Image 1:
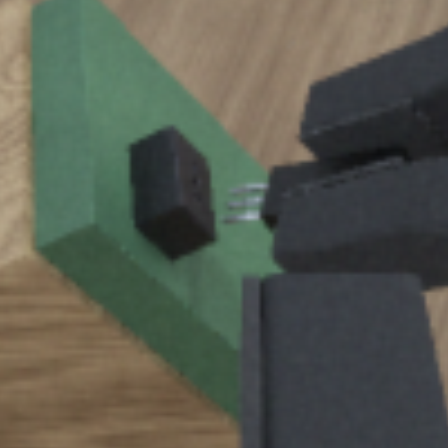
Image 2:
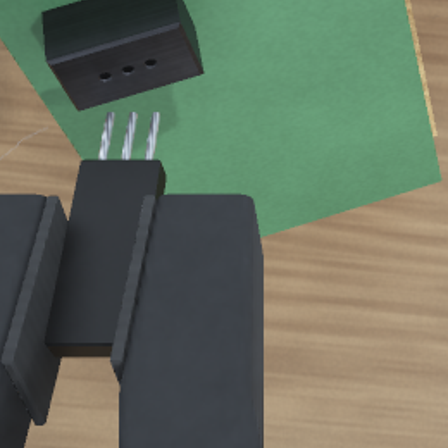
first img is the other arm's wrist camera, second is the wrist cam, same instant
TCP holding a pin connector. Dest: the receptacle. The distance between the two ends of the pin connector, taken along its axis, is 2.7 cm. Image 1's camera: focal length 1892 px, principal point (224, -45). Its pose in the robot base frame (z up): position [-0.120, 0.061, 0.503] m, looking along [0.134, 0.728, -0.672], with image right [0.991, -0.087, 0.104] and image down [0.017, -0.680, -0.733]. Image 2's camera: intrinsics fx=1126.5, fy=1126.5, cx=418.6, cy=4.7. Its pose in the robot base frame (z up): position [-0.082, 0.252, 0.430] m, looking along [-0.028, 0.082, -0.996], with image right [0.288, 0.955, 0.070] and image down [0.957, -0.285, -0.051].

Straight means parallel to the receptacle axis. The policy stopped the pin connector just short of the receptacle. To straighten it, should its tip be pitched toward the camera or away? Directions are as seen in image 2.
Its tip should be pitched away from the camera.

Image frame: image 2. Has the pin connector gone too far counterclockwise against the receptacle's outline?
No

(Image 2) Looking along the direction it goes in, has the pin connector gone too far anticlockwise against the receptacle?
No

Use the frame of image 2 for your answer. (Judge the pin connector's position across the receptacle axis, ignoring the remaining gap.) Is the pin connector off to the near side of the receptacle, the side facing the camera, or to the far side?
far

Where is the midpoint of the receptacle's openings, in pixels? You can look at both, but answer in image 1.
(195, 181)

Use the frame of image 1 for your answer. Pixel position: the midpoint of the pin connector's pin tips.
(228, 206)

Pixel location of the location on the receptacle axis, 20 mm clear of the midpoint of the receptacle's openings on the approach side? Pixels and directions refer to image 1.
(321, 122)

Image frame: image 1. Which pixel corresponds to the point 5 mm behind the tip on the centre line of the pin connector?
(259, 201)

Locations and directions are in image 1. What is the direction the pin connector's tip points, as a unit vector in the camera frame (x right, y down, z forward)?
[-0.86, 0.20, 0.47]

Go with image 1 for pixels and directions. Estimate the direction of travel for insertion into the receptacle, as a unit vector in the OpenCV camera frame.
[-0.85, 0.43, 0.30]

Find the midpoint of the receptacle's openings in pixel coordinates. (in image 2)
(128, 70)

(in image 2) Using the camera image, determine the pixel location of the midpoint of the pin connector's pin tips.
(133, 114)

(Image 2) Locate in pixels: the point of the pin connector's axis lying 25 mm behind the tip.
(95, 331)

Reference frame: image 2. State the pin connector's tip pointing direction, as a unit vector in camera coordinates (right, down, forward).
[0.00, -0.80, 0.59]

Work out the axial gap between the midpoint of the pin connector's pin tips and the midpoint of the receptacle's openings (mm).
1.6 mm

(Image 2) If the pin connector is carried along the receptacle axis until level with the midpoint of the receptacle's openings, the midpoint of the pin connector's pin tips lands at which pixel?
(132, 103)

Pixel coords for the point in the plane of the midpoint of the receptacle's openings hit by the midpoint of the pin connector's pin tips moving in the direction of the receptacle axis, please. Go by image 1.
(218, 210)

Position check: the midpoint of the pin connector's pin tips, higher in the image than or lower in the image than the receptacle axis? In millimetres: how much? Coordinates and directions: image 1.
lower, 5.0 mm

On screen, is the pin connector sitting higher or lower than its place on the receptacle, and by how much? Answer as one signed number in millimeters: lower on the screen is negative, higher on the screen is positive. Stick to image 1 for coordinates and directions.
-5.0 mm
